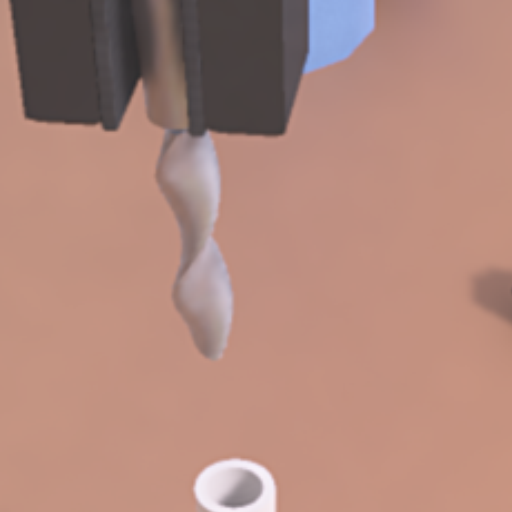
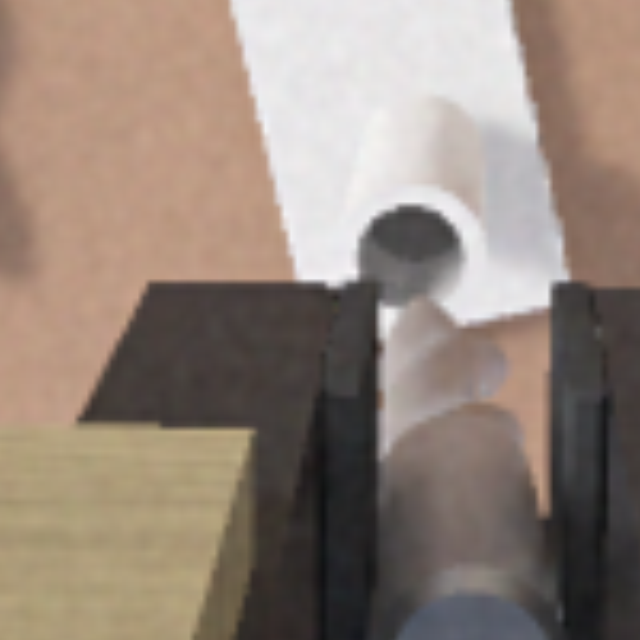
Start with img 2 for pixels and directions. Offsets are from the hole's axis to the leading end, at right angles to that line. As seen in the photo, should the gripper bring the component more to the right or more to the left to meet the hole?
It should bring it more to the left.
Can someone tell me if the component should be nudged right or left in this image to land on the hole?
It should be nudged left.
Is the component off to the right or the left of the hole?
It's off to the right.
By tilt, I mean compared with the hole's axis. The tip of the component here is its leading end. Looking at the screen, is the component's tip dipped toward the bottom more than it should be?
Yes
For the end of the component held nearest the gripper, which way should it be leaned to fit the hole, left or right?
left
